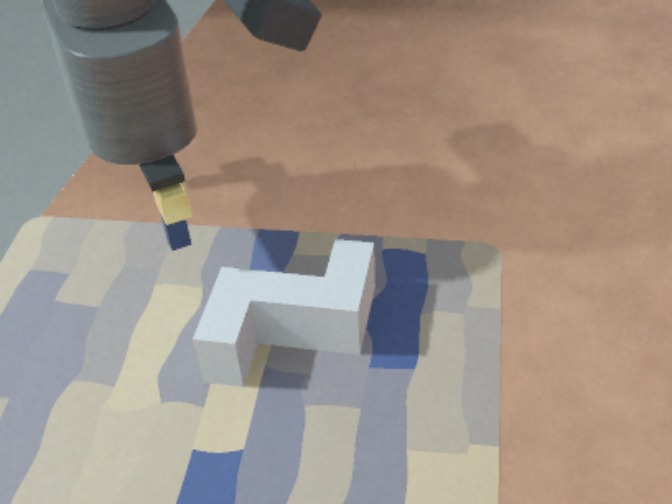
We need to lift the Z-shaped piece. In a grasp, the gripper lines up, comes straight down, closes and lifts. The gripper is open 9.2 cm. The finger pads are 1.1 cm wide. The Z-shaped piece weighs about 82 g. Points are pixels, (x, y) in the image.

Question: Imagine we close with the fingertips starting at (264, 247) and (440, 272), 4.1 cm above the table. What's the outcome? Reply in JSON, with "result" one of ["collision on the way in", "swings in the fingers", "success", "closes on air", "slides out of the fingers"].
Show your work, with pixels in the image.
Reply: Way in: clear.
Between the pads: nothing. They close 0.8 cm short of it.
Answer: {"result": "closes on air"}
